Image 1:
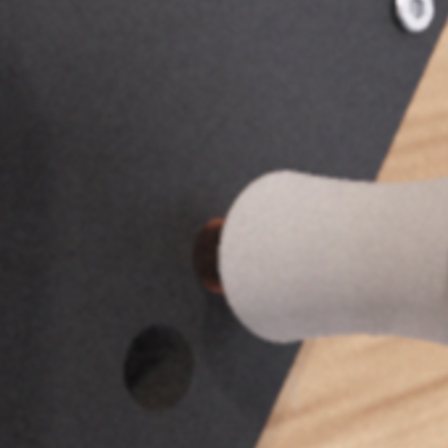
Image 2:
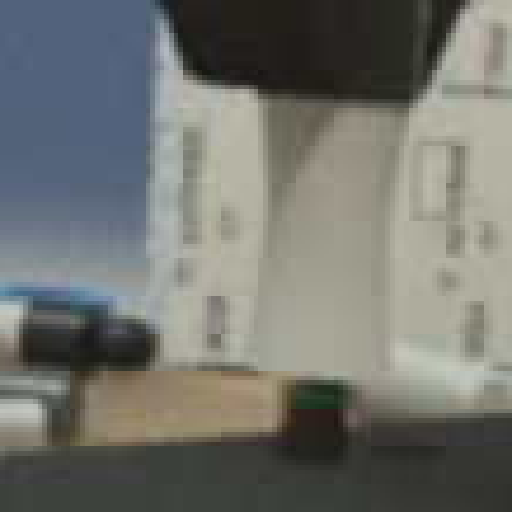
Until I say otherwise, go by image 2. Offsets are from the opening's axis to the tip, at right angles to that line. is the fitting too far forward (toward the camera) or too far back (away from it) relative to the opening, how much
too far forward, 6.8 mm
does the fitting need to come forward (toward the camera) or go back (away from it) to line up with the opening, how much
back, 6.8 mm
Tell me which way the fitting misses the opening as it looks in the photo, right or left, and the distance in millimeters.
Left, 8.6 millimeters
